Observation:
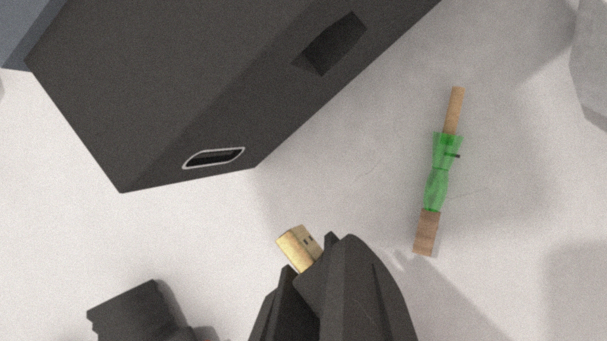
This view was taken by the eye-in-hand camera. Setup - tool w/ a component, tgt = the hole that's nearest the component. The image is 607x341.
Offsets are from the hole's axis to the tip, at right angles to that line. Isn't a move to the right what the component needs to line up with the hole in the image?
No
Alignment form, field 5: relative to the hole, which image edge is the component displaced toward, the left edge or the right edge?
Right edge
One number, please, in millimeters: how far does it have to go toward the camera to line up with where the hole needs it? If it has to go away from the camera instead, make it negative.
+2.8 mm
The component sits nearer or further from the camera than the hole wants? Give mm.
Further, 2.8 mm.
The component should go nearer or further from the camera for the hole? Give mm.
Nearer, 2.8 mm.
